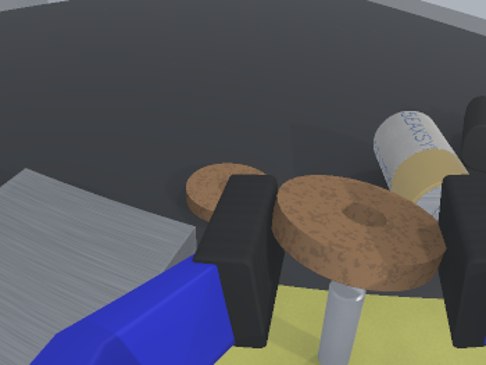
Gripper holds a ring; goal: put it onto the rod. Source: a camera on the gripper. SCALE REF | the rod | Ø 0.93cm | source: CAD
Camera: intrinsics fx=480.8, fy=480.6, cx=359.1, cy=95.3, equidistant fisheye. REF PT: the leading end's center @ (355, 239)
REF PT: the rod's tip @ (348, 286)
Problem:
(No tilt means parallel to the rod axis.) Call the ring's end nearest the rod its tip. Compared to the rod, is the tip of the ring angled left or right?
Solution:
Left.
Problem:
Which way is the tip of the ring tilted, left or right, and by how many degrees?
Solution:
Left, 7 degrees
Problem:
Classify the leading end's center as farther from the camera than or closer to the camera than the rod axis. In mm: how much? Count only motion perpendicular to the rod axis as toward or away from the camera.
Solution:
5.6 mm closer
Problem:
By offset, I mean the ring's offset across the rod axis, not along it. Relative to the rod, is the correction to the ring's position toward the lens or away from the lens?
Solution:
Away from the lens
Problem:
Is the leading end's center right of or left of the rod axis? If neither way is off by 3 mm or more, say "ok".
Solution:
ok
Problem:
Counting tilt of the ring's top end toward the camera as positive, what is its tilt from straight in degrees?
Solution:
-11°
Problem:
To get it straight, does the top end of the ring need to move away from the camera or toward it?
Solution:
Toward
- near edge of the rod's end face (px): (345, 298)
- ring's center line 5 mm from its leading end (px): (362, 220)
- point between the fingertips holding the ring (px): (359, 219)
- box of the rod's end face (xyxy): [332, 275, 363, 298]
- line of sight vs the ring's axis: 62°
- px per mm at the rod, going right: 4.0
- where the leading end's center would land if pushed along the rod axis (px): (343, 302)
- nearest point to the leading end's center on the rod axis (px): (360, 224)
